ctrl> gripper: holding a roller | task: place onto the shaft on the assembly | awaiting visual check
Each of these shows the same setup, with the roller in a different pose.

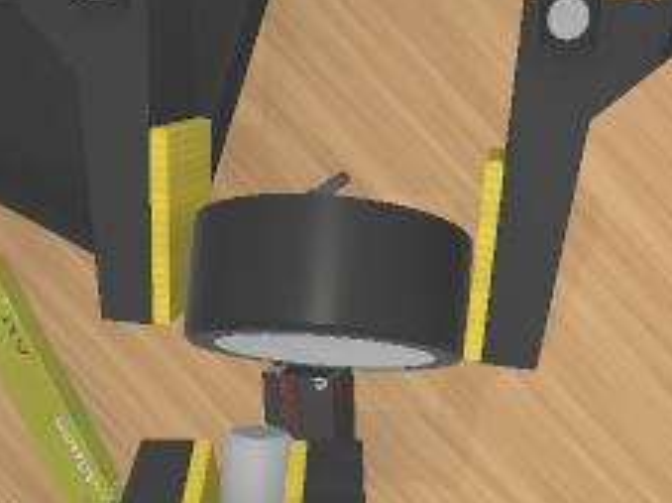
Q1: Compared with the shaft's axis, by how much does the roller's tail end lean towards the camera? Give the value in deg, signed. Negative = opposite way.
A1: -17

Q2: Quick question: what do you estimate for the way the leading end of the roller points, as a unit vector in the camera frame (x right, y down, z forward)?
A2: [-0.06, 0.99, -0.12]

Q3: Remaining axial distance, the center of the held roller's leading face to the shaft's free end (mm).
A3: 10.6 mm

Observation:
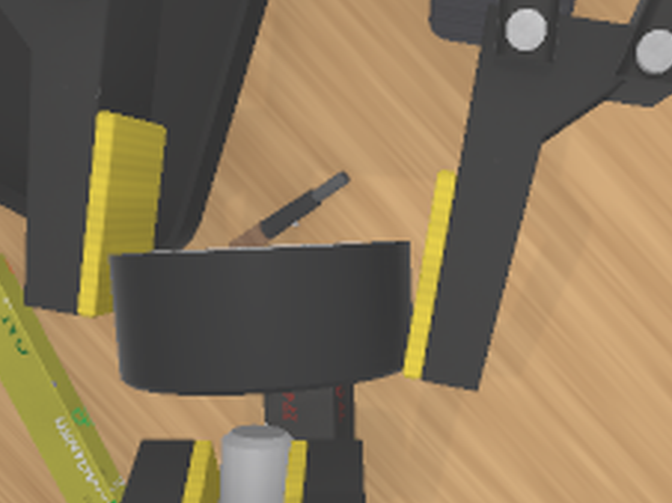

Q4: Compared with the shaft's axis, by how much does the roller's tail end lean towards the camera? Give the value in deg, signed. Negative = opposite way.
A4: -2

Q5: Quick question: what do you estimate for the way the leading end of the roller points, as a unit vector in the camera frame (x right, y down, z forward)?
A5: [0.04, 0.99, 0.15]

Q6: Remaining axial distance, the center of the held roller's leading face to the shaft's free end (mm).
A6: 8.3 mm
